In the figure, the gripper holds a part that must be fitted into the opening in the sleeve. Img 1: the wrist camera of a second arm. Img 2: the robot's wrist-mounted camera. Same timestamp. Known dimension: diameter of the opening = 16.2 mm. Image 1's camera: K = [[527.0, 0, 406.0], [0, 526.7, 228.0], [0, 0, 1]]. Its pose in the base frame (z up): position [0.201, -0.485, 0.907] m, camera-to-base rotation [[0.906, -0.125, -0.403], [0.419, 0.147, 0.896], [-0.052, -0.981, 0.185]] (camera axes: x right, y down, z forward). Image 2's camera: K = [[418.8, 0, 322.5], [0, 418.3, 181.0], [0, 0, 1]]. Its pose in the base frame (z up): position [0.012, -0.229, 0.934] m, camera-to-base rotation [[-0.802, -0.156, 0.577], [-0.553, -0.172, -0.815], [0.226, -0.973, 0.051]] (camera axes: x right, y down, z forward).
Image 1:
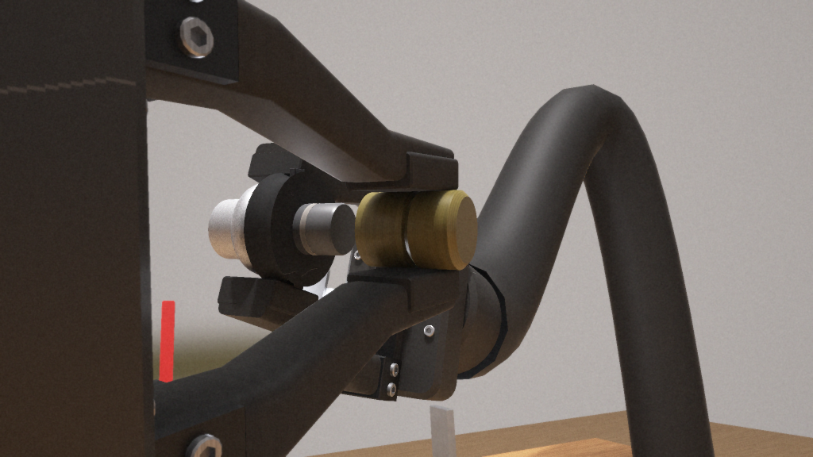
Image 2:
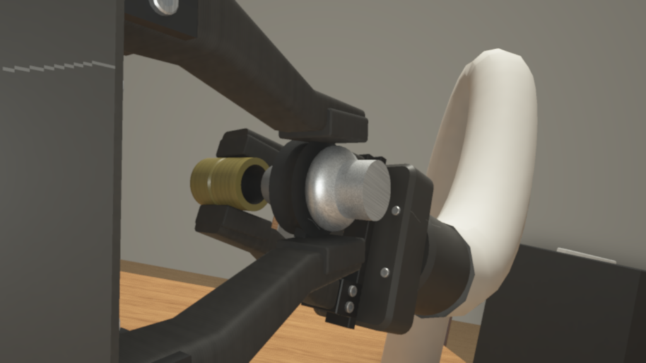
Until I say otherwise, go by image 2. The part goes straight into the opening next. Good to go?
Yes. It's lined up and straight, so guide it straight in.
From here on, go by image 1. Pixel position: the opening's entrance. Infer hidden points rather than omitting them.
[373, 229]
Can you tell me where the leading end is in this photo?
[344, 229]
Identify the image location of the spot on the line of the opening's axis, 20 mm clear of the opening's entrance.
[316, 229]
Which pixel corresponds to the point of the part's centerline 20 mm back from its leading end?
[290, 229]
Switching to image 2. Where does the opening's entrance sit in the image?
[255, 184]
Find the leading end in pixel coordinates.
[274, 185]
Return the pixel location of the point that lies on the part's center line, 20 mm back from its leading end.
[316, 187]
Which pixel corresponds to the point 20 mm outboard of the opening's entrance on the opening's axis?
[294, 186]
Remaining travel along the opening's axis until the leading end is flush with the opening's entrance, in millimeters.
10.0 mm
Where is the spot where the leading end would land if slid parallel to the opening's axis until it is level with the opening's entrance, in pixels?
[255, 184]
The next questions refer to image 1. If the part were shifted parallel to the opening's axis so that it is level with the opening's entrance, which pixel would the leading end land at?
[373, 229]
